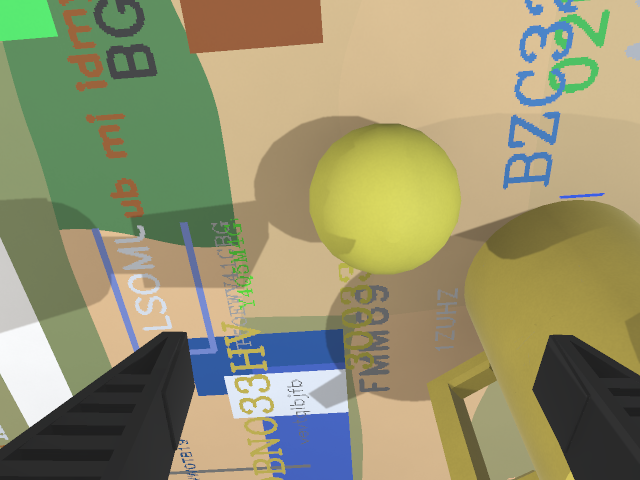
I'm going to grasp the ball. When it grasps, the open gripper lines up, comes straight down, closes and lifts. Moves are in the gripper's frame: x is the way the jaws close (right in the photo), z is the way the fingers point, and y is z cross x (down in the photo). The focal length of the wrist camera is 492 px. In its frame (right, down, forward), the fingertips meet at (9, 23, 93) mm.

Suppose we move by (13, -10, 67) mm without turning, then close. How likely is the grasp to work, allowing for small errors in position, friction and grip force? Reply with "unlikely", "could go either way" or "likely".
could go either way
